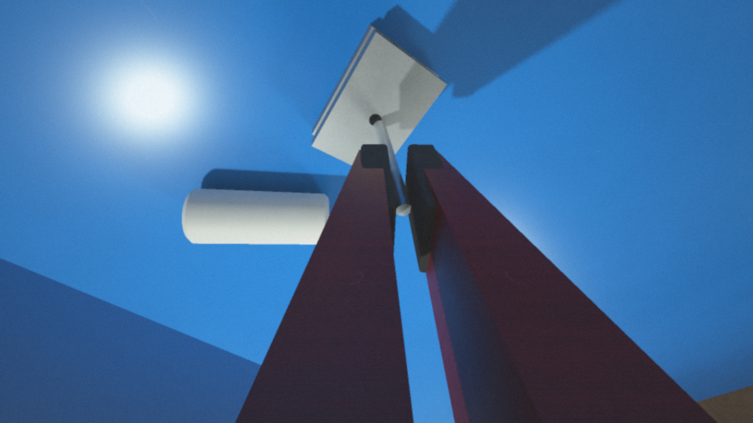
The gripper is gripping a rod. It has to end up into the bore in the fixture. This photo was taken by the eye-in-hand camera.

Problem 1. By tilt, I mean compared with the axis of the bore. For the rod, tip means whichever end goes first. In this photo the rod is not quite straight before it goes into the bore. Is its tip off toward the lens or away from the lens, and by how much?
Toward the lens, 7°
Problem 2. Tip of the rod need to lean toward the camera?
No
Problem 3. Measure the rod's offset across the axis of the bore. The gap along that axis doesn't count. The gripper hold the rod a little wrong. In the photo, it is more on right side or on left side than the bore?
Right side
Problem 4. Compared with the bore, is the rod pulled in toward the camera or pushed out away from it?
Pushed out
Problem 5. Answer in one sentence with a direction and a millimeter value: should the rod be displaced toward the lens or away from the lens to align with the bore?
It should be displaced 2.3 mm toward the lens.
